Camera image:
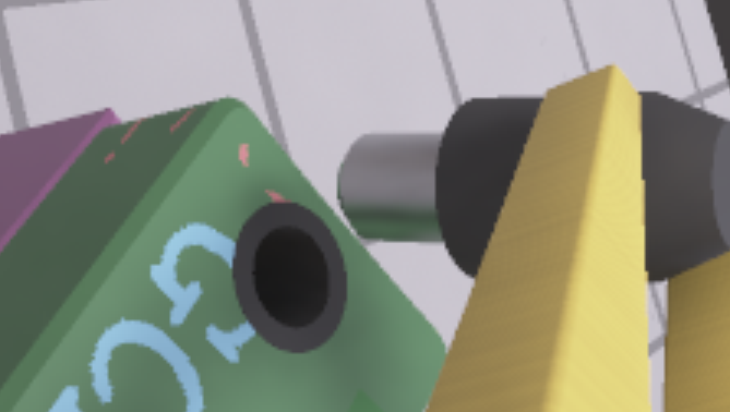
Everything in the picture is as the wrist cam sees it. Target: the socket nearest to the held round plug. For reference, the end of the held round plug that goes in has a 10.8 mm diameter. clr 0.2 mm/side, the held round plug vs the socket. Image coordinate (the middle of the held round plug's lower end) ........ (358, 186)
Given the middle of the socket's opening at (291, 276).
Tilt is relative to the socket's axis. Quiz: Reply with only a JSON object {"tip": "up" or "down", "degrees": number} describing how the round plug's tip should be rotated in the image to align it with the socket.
{"tip": "down", "degrees": 10}

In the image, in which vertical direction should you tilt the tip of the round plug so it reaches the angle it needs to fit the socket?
Down

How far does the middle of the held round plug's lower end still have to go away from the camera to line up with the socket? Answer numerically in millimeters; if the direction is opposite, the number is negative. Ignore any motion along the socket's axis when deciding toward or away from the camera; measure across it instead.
+1.9

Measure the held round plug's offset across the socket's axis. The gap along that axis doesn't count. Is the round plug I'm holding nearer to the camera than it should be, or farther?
It's nearer than it should be.

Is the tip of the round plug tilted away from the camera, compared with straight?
No

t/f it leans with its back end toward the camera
false

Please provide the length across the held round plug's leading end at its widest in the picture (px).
75 px

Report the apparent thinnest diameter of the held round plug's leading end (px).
42 px

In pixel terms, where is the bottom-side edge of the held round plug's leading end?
(359, 223)

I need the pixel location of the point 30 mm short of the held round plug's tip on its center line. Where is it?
(640, 187)

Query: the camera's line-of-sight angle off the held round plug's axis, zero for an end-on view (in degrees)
56 degrees

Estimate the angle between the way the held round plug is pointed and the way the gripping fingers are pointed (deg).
77 degrees

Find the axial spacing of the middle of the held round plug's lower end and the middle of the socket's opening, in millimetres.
13.9 mm

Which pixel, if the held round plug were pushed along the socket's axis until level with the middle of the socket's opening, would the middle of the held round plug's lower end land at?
(265, 202)
